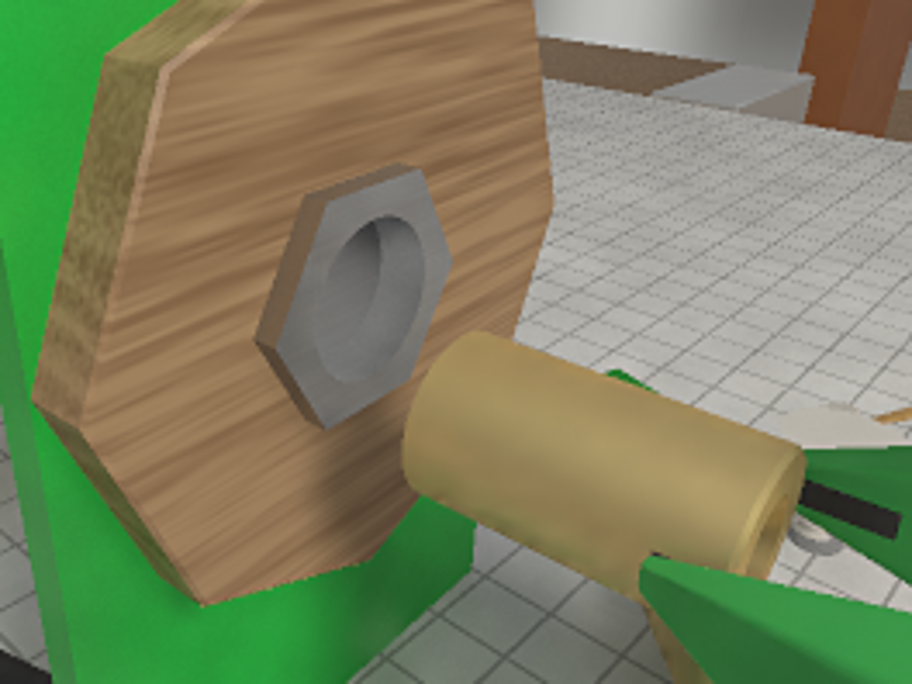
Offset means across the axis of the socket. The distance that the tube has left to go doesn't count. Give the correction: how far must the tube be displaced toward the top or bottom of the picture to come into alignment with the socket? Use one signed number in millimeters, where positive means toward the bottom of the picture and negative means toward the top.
-15 mm

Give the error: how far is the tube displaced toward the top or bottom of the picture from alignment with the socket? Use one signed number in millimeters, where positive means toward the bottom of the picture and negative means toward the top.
+15 mm

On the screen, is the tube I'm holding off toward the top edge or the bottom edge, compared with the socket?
bottom

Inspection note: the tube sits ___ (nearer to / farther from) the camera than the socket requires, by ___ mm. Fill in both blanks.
Nearer to, 3 mm

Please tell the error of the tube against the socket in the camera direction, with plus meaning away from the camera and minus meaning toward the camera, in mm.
-3 mm

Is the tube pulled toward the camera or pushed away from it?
pulled
